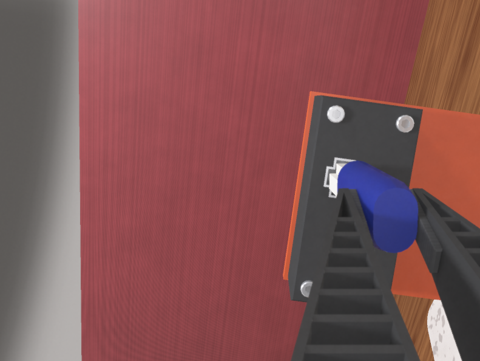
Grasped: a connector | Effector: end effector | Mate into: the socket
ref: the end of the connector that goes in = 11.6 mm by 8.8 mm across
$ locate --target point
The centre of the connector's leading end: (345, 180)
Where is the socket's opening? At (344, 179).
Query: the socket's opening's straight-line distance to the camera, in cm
17.6 cm

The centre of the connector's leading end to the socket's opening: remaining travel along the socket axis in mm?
Unclear when looking along the axis: probably 0 to 10 mm. A side view would help.

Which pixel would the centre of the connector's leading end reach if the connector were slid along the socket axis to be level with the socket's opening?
(343, 178)

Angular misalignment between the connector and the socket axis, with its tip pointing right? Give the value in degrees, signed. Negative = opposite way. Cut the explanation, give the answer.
-3

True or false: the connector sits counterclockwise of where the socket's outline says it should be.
True.

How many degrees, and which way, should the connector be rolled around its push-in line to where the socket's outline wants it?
8° clockwise.

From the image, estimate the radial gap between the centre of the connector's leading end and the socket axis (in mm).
0.1 mm
